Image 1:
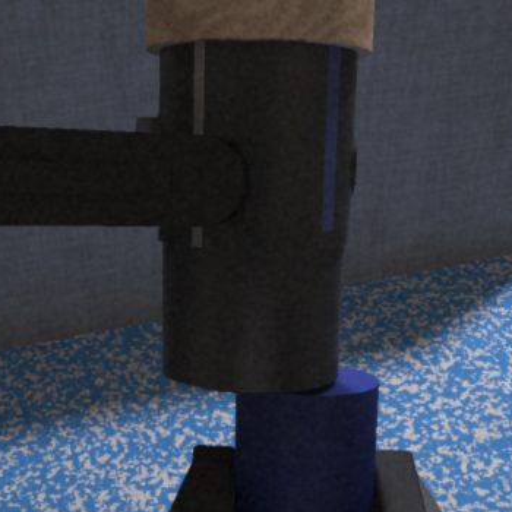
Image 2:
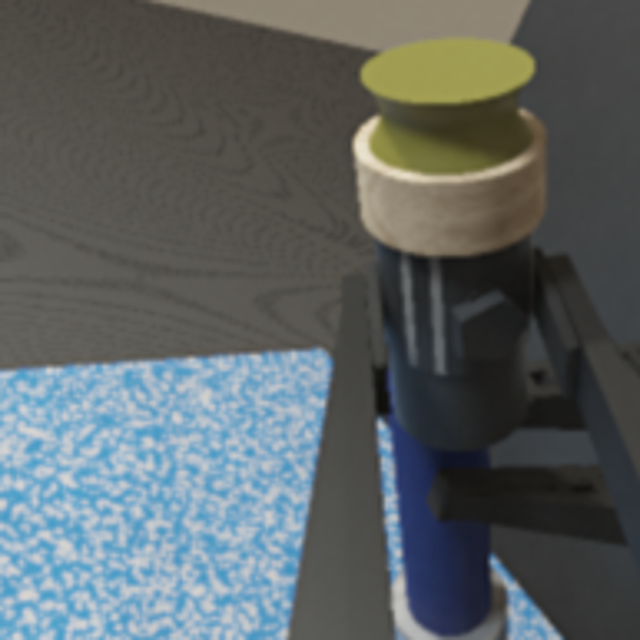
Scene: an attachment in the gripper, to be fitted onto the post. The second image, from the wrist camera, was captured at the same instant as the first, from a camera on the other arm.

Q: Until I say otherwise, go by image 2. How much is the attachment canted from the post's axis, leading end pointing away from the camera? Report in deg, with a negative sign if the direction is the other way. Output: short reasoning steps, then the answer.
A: Leading end at [459, 404]
50 mm back along its center line: [450, 155]
If it were straight, that would be at [450, 155]
The difference has a component of 0.0 px further from the camera
At about 3.02 px/mm, that's 0.0 / 3.02 = 0.0 mm
Its back end leans asin(0.0 / 50) = 0° that way
=> 0

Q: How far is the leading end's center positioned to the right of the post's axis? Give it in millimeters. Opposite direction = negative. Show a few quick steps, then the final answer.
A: Leading end at [459, 404], post at [436, 382]
Gap along the axis ≈ 0.9 mm
Pushed straight on, it lands at [459, 407]
Its miss has a component of 21.9 px to the right
Scale that way ≈ 5.46 px/mm
Offset = 21.9 / 5.46 = 4.0 mm
=> 4.0

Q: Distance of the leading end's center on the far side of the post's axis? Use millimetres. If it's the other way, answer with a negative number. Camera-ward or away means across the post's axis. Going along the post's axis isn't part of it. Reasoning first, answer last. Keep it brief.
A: Image 2: leading end at [459, 404], post at [436, 382]
Image 1: leading end at [249, 372], post at [307, 377]
Let g be the gap along the axis, d the offset away from image 2's camera, and s the offset to the right in image 2
s ≈ 4.0 mm
In image 2 it looks -4.0 mm out along the axis: 0.75 g + 0.66 d - 0.01 s = -4.0
In image 1 it looks -7.7 mm across the axis (right is positive): 0.96 d - 0.26 s = -7.7
Solving: g = 0.8 mm, d = -6.9 mm
=> -6.9

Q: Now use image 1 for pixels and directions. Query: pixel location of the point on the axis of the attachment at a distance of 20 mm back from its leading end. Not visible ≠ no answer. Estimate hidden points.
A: [253, 222]

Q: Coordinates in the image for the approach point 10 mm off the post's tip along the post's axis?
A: [310, 305]

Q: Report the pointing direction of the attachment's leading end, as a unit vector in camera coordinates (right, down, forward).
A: [-0.02, 0.98, 0.20]

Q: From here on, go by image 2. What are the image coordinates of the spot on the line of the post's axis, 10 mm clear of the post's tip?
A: [434, 341]

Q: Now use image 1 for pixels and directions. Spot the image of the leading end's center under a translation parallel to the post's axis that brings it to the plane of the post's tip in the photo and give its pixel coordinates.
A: [249, 379]

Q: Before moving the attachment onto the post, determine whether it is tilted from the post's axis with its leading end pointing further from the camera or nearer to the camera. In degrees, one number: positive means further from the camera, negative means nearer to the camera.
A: 0
